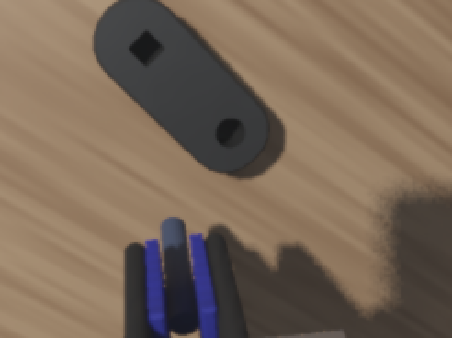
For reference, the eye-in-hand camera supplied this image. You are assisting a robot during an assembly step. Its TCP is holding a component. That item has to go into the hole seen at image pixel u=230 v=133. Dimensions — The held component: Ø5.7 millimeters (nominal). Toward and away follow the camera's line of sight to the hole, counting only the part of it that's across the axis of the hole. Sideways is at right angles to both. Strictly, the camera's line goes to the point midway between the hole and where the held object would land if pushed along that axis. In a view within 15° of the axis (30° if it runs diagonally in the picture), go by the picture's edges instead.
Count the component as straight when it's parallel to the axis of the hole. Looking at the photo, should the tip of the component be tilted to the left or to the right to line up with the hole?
To the left.

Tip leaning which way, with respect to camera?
Toward the camera.

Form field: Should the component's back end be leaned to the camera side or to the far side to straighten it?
The back end should be leaned 10.0° to the camera side.

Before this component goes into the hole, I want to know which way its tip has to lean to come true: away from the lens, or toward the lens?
Away from the lens

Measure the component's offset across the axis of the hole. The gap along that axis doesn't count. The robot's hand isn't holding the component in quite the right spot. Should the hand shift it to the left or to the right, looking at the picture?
It should shift it to the right.

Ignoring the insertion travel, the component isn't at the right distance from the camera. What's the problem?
It's too far from the camera.

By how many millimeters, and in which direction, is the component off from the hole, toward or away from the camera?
11 mm away from the camera

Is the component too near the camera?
No
